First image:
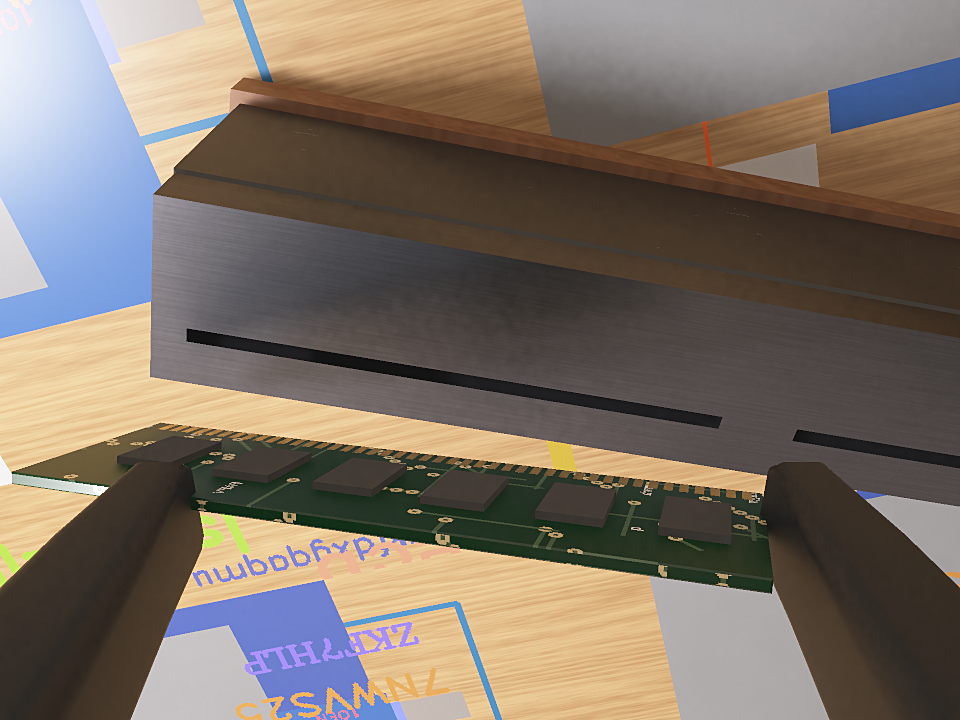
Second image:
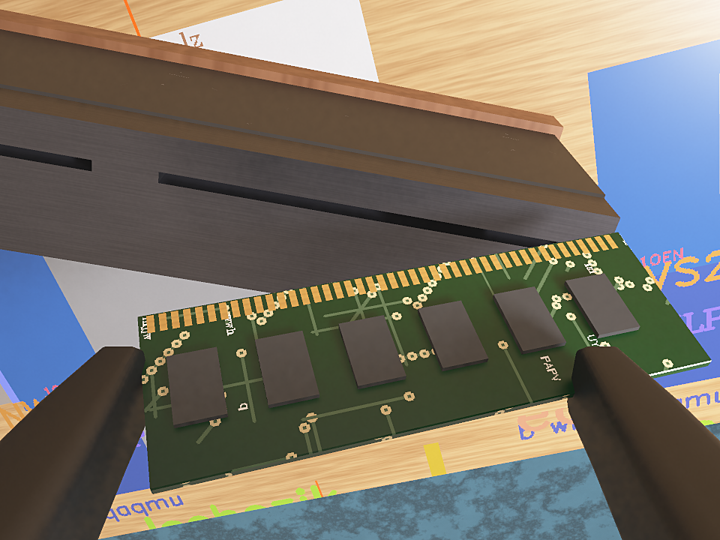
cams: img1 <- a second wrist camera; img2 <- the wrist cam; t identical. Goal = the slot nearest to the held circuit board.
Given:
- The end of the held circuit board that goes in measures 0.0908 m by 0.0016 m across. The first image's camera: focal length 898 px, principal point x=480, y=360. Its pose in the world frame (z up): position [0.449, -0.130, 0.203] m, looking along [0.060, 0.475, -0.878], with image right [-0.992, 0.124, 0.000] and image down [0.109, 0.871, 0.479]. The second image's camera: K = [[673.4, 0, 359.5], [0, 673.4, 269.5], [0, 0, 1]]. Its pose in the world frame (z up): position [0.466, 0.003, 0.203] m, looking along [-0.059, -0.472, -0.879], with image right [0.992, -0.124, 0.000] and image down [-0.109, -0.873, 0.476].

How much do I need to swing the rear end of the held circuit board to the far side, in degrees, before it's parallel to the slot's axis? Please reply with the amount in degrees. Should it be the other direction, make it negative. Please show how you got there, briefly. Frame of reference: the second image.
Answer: Leading end at x=396, y=273
30 mm back along its center line: x=454, y=416
If it were straight, that would be at x=405, y=374
The difference has a component of 57.7 px to the far side
At about 5.32 px/mm, that's 57.7 / 5.32 = 10.8 mm
Its rear end leans asin(10.8 / 30) = 21° that way, so its leading end points to the near side
Answer: -21

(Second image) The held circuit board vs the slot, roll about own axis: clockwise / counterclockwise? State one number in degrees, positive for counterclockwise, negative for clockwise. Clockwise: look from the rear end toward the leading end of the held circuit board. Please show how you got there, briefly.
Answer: Across its leading end, its midline runs from x=152, y=316 to x=606, y=236
Matched to the slot, that would run from x=147, y=284 to x=590, y=264
So it's rolled about 11° counterclockwise
Answer: 11

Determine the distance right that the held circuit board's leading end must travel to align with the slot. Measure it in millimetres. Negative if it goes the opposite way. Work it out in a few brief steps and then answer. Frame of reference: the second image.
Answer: Leading end at x=396, y=273, slot at x=375, y=215
Gap along the axis ≈ 24.4 mm
Pushed straight in, it lands at x=390, y=218
Its miss has a component of 15.0 px right
Scale that way ≈ 4.69 px/mm
Offset = 15.0 / 4.69 = 3.2 mm
Answer: -3.2

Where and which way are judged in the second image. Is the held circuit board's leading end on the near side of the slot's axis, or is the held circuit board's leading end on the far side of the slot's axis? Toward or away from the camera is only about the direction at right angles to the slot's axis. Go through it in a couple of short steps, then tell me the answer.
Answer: The second image: leading end at x=396, y=273, slot at x=375, y=215
The first image: leading end at x=434, y=459, slot at x=460, y=380
Let g be the gap along the axis, d the offset away from the second image's camera, and s the offset to the right in the second image
s ≈ 3.2 mm
In the second image it looks 10.7 mm out along the axis: 0.4 g + 0.91 d - 0.03 s = 10.7
In the first image it looks 11.7 mm out along the axis: 0.5 g - 0.86 d + 0.11 s = 11.7
Solving: g = 24.5 mm, d = 1.1 mm
Answer: Far side

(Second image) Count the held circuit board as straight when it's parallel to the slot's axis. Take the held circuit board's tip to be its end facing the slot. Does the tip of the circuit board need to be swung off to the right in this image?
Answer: Yes.
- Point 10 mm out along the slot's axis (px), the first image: x=459, y=411
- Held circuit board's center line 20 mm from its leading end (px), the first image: x=384, y=498
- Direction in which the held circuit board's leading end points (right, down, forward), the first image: [0.26, -0.13, 0.96]
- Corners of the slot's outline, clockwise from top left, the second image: x=165, y=173, x=575, y=245, x=571, y=255, x=165, y=184
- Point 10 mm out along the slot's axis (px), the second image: x=376, y=235
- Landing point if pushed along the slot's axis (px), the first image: x=441, y=376
